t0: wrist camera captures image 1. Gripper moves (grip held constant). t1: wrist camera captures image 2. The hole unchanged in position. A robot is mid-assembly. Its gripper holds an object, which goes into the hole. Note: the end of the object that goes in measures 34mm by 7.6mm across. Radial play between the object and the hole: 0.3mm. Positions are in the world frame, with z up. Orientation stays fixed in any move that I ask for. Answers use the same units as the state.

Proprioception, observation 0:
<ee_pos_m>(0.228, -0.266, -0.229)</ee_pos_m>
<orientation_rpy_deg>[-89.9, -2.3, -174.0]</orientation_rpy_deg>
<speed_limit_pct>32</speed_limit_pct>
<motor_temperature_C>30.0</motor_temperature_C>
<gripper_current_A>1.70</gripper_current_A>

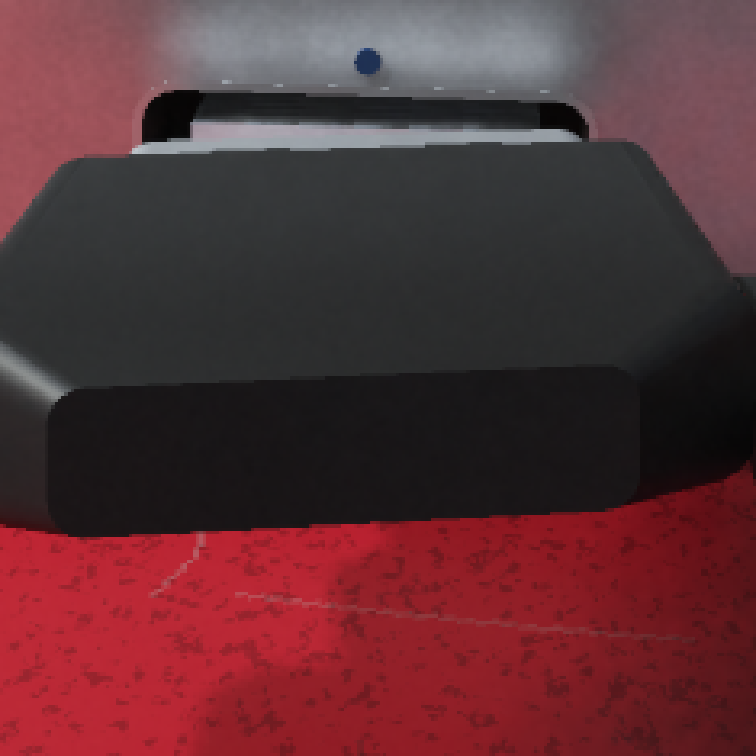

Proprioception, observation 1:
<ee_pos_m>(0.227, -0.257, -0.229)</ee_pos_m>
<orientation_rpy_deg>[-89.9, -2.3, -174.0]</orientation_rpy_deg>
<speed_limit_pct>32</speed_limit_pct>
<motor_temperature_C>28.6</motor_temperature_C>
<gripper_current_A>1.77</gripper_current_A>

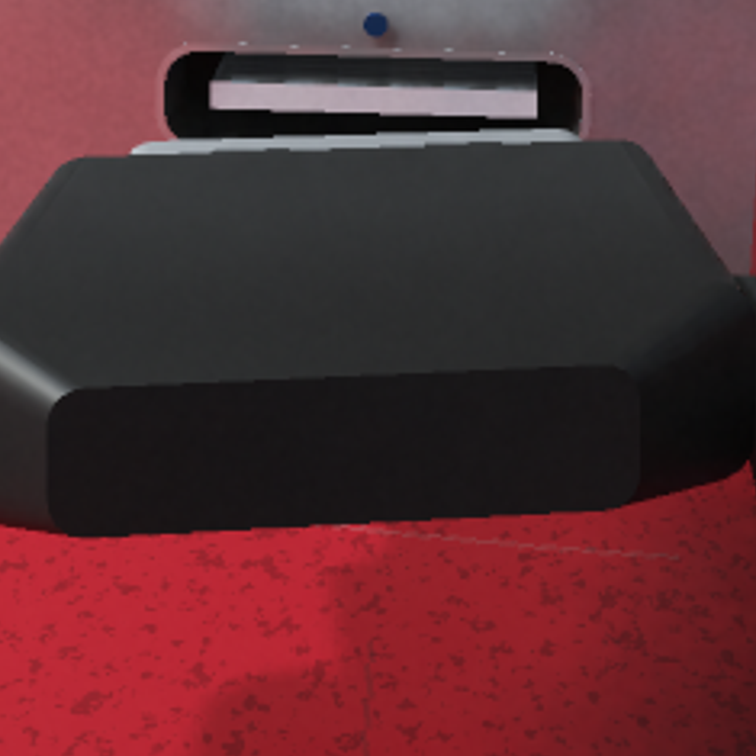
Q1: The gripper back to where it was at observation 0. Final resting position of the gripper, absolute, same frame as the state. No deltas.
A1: (0.228, -0.266, -0.229)
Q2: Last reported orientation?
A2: [-89.9, -2.3, -174.0]
